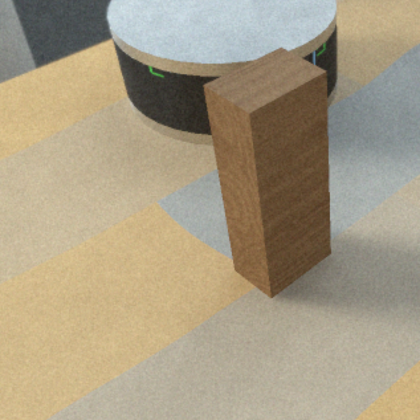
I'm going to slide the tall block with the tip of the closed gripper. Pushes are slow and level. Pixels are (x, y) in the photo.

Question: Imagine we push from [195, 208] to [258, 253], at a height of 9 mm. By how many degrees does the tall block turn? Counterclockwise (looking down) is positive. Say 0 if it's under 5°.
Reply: 36
